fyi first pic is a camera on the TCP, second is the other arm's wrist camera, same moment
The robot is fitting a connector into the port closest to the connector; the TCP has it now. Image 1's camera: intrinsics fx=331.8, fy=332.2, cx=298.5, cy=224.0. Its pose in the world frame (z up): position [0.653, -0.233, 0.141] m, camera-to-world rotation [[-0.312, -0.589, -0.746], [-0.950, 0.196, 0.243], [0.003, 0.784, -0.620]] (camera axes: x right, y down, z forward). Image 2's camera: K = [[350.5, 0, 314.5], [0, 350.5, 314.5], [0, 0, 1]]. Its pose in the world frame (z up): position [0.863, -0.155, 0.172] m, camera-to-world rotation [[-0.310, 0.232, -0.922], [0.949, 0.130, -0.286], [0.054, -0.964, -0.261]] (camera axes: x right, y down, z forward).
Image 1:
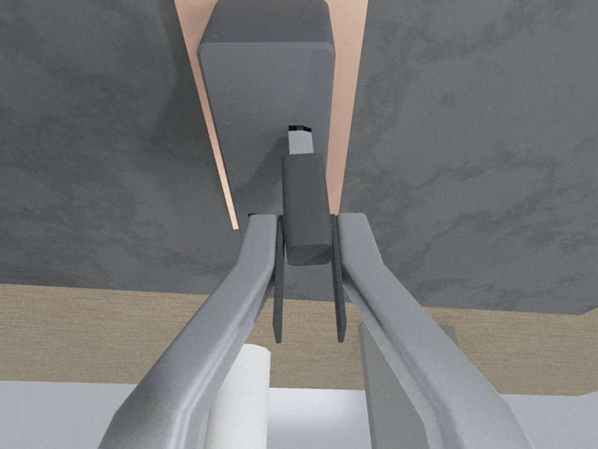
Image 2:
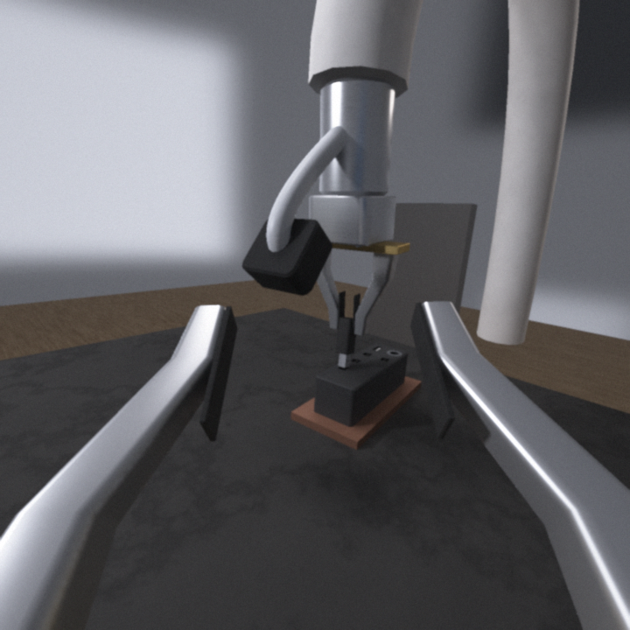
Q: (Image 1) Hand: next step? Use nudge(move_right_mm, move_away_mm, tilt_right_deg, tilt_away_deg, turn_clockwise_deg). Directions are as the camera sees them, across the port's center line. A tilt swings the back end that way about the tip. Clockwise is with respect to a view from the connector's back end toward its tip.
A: nudge(0.0, -0.1, -3, -9, 1)
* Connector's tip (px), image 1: [300, 139]
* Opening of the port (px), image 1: [300, 135]
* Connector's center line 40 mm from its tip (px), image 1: [308, 249]
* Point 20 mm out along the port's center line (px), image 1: [300, 178]
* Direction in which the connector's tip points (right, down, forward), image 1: [-0.06, -0.87, 0.50]
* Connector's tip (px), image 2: [343, 366]
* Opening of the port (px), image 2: [343, 367]
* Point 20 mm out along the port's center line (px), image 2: [345, 346]
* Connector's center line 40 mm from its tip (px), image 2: [348, 320]
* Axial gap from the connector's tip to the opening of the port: 1.6 mm
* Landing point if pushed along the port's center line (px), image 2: [343, 367]
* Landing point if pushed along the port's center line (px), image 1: [300, 136]
